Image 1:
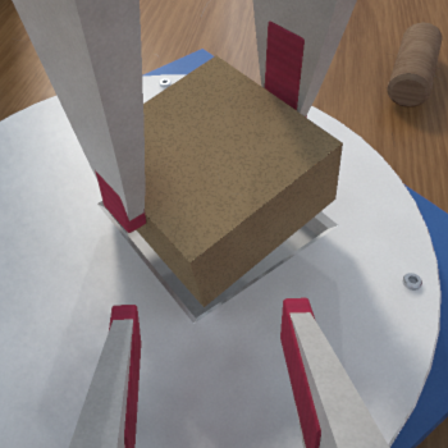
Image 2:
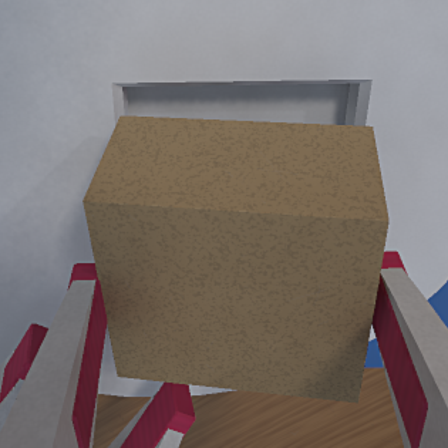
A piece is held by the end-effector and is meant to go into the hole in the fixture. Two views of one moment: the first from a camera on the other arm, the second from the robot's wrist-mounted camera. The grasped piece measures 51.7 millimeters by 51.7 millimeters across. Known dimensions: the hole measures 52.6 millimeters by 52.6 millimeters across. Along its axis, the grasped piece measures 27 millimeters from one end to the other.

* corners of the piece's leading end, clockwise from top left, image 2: (120, 115), (372, 126), (349, 299), (143, 281)
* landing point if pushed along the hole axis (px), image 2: (240, 189)
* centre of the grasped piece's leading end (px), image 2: (243, 213)

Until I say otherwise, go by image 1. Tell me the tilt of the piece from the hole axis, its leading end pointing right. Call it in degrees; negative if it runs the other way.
5

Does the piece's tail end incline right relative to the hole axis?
no
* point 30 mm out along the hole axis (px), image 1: (210, 146)
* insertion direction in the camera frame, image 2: [-0.01, -0.49, 0.87]
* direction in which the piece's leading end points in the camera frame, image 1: [0.17, 0.61, 0.78]
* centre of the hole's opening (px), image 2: (238, 185)
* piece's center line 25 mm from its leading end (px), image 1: (205, 147)
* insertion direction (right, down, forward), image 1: [0.08, 0.72, 0.69]
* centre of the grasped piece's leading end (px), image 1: (215, 197)

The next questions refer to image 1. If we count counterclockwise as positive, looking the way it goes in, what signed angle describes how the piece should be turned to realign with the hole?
-2°

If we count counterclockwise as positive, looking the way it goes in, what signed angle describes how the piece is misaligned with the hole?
2°
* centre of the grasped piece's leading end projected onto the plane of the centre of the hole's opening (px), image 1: (215, 215)
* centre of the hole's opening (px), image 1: (212, 214)

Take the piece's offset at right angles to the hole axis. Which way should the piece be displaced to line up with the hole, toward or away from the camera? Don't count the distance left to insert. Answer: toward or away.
away

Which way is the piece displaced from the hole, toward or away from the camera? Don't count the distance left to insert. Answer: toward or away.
toward
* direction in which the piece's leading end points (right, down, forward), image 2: [0.14, -0.54, 0.83]
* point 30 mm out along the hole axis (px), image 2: (249, 279)

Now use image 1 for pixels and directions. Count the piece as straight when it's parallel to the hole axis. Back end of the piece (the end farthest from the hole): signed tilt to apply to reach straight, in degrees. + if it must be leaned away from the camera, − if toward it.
8°

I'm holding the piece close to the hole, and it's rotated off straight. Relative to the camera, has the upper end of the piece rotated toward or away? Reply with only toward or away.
toward
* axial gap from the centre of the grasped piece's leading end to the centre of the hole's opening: 8.8 mm
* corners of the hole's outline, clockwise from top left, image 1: (104, 204), (225, 139), (329, 224), (195, 314)
